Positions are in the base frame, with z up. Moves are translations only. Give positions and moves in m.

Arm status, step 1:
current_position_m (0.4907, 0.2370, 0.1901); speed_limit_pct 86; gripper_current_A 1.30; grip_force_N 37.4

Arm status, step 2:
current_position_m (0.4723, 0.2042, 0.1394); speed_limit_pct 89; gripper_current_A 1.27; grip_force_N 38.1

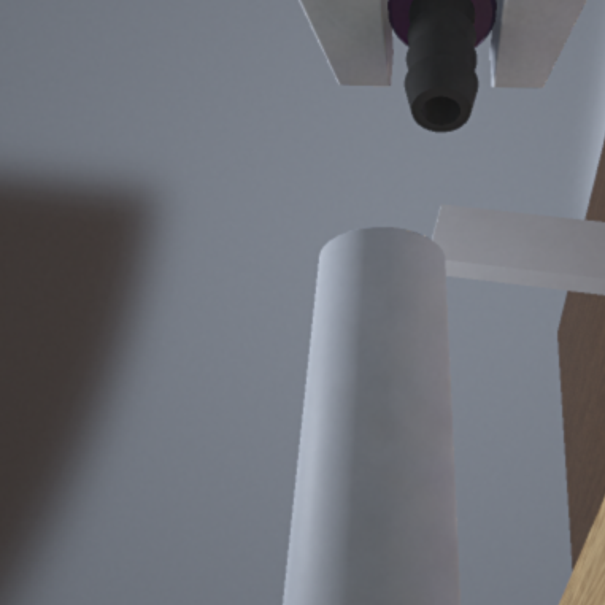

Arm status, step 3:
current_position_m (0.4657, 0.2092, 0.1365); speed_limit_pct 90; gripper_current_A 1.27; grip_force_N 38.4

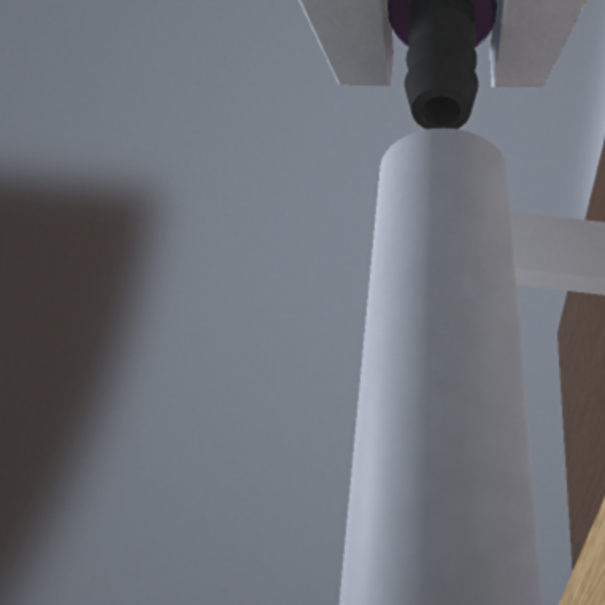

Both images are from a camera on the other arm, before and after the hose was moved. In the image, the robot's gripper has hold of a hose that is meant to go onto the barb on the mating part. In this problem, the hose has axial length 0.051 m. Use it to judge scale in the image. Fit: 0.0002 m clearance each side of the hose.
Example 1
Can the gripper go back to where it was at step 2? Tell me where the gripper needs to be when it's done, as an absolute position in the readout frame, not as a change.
(0.4723, 0.2042, 0.1394)
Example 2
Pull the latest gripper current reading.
1.27 A
